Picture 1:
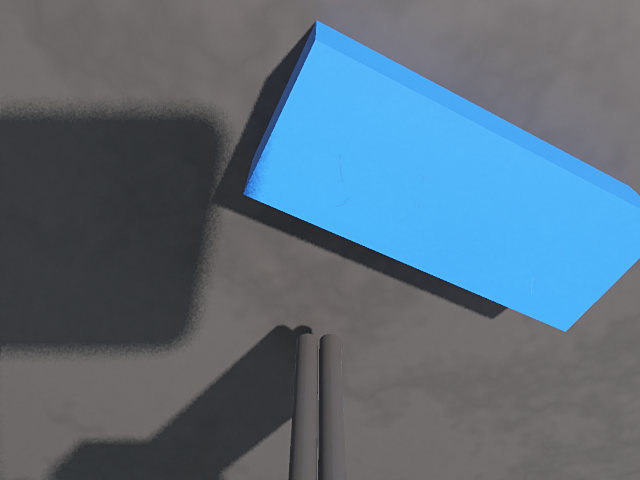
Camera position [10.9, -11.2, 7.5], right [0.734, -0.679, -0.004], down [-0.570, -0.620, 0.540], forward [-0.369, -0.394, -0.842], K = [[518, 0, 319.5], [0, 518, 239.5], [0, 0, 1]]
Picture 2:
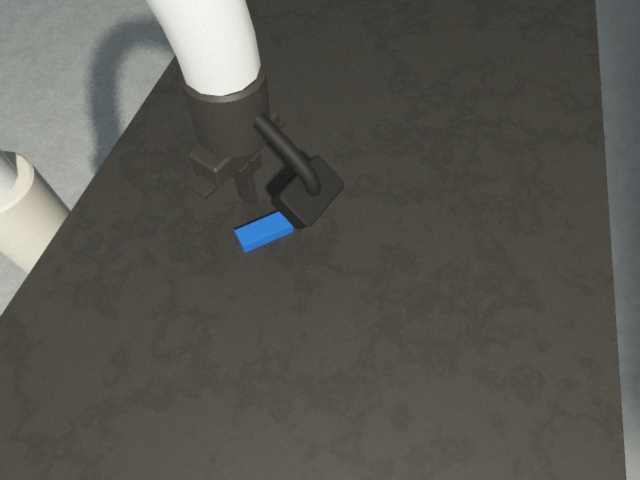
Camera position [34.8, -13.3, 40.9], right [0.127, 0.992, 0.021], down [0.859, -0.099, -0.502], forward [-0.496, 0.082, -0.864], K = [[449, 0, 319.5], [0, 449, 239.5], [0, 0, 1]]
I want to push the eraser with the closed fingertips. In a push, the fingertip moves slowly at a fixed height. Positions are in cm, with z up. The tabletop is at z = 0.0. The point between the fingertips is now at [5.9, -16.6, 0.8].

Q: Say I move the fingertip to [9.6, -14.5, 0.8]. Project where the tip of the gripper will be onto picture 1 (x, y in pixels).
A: [414, 182]

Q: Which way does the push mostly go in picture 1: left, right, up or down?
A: up

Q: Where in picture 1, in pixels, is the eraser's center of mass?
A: [452, 190]

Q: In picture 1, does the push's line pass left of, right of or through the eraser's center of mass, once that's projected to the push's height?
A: Left of it

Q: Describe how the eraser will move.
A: It slides, and turns clockwise by about 35° (seen from above).
